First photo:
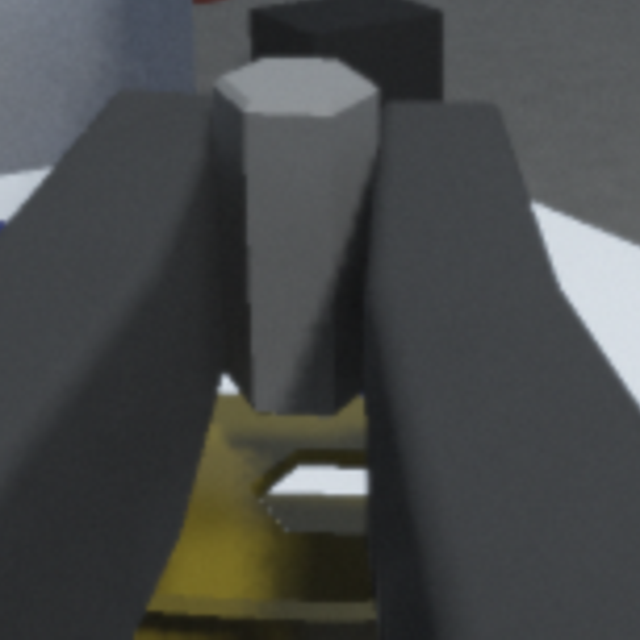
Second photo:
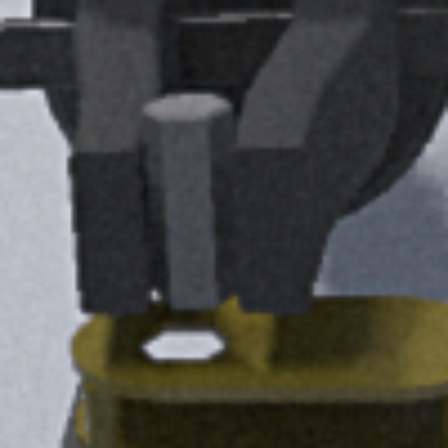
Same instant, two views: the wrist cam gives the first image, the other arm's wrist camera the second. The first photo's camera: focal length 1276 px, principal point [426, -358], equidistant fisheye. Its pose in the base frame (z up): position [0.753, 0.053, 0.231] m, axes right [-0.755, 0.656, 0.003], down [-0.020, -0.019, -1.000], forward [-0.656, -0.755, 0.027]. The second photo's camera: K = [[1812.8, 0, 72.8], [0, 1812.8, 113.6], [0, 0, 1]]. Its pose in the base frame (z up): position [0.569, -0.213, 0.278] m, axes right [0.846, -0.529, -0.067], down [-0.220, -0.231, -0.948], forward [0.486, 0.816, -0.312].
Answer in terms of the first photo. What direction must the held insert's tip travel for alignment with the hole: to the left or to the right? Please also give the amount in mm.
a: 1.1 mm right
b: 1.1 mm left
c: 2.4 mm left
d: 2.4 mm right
d
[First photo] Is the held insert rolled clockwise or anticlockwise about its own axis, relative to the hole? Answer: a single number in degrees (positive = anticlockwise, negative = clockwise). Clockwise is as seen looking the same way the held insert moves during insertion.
-1.0
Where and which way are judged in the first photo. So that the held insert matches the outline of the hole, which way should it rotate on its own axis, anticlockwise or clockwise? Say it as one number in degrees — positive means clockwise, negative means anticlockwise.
-1.0
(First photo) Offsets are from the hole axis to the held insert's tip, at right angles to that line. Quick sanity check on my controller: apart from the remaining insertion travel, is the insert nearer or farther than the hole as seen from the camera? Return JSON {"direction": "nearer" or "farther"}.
{"direction": "farther"}
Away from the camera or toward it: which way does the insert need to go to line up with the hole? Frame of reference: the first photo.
toward
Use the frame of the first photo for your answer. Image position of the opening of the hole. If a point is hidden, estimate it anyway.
[334, 489]
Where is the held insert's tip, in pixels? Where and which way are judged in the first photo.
[300, 383]
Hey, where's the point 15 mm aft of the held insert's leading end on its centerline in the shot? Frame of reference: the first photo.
[297, 228]
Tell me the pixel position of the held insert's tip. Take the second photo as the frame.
[198, 295]
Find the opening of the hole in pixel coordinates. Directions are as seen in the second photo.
[184, 339]
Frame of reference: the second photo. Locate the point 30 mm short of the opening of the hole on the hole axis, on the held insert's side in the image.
[173, 140]
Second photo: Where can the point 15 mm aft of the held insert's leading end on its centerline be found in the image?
[192, 193]
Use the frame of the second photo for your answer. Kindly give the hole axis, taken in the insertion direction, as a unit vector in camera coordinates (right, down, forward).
[0.07, 0.95, 0.31]
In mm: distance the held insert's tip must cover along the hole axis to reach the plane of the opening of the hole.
8.4 mm
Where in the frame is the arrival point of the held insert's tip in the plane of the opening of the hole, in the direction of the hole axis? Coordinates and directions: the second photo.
[201, 350]
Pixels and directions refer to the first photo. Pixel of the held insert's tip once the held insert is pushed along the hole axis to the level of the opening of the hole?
[304, 463]
